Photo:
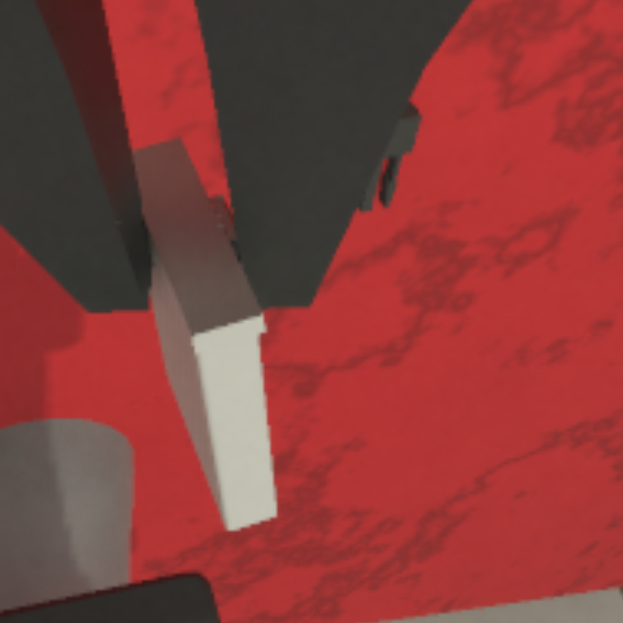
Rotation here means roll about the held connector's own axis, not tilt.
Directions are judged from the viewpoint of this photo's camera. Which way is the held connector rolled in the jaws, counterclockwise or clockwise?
counterclockwise
